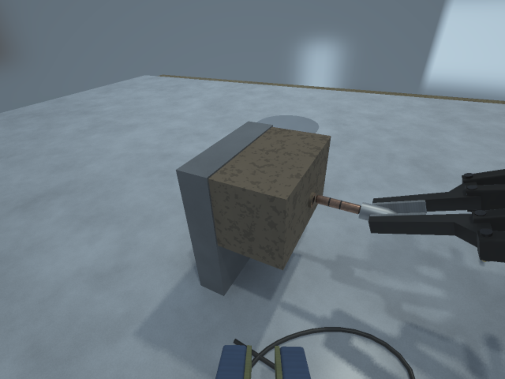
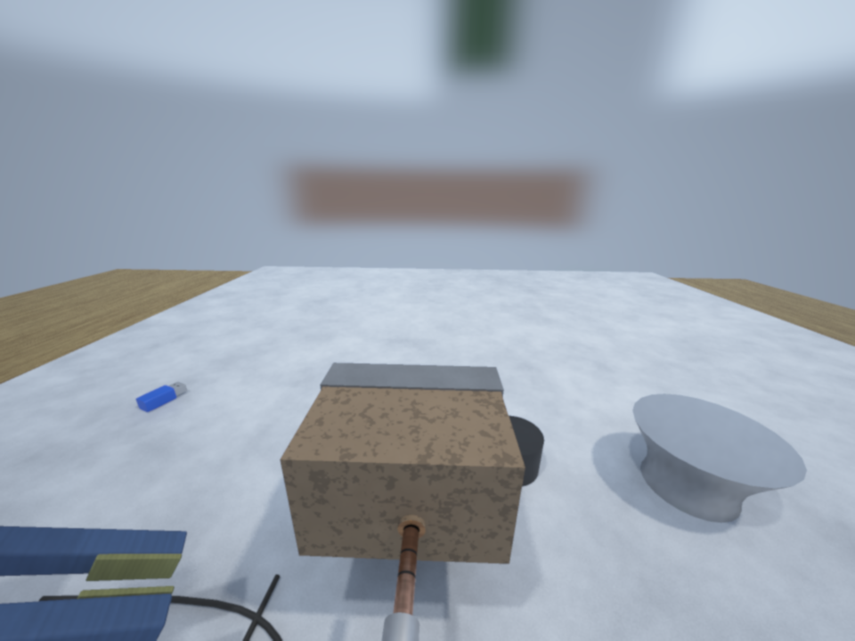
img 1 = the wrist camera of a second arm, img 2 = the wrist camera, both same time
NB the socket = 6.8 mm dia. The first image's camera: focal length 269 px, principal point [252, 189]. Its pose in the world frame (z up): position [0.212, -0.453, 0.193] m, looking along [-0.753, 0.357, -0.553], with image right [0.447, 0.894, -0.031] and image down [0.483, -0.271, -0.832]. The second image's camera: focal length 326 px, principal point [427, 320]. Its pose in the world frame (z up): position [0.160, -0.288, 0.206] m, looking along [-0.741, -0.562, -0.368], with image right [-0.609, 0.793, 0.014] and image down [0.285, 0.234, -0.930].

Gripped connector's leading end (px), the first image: [316, 198]
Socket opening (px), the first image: [313, 200]
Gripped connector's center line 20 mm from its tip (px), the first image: [345, 206]
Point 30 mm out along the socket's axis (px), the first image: [357, 211]
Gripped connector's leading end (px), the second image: [411, 530]
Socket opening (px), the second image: [411, 529]
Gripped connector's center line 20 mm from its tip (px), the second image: [405, 587]
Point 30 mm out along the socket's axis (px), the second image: [404, 620]
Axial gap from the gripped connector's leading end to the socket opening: 2.0 mm
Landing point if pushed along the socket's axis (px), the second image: [411, 526]
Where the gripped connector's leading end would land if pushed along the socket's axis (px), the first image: [313, 198]
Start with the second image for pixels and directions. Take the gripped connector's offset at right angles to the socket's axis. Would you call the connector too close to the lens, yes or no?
Yes
